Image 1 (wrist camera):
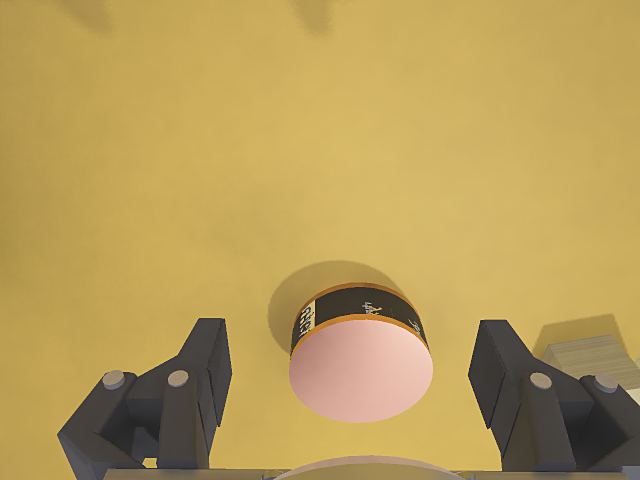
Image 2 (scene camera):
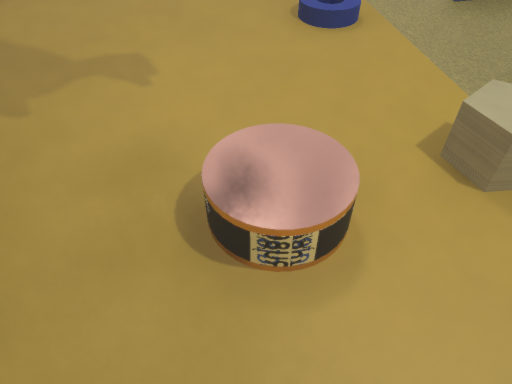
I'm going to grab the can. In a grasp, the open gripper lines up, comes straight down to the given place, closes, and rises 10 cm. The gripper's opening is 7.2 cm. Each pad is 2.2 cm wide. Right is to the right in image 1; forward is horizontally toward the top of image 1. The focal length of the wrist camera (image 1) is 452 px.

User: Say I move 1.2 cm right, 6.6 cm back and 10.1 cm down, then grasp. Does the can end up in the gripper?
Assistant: No
